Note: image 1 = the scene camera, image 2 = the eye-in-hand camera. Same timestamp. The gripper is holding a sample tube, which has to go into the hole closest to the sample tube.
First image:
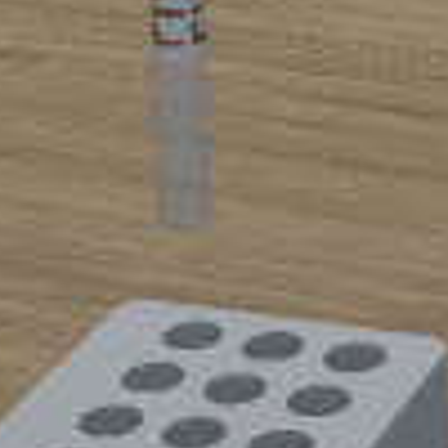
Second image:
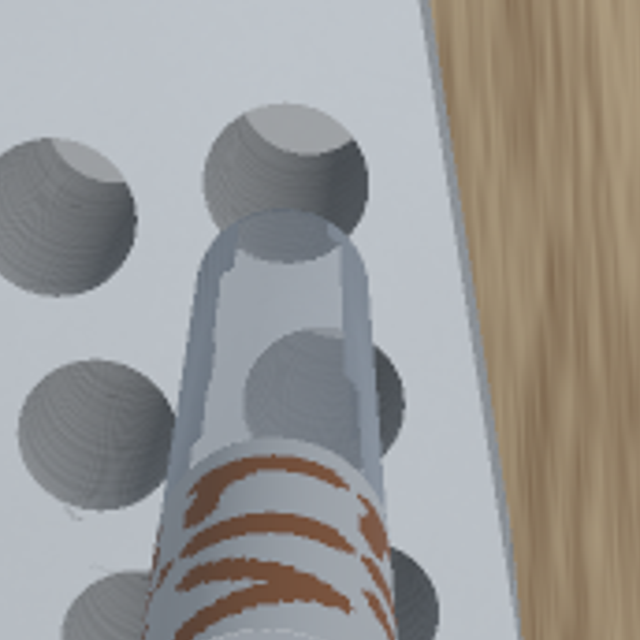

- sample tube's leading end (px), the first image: [185, 221]
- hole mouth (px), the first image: [192, 335]
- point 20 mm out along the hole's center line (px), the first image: [183, 237]
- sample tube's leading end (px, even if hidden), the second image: [282, 285]
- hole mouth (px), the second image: [285, 184]
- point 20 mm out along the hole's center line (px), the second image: [266, 271]
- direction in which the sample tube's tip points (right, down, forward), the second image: [-0.03, -0.26, 0.96]
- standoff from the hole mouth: 22.7 mm
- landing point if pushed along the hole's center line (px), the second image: [302, 183]
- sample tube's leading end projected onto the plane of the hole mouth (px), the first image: [196, 332]
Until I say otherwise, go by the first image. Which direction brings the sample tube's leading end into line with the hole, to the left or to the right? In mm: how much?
0.7 mm left
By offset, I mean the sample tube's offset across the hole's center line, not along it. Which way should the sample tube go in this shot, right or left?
It should go left.
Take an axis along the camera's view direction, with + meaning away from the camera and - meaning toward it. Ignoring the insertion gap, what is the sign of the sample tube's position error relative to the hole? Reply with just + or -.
+
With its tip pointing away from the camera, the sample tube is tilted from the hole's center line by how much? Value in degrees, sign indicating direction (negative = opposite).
-1.2
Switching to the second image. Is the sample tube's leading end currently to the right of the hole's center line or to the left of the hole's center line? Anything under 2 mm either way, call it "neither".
neither
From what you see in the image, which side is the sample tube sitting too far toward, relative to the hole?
The right
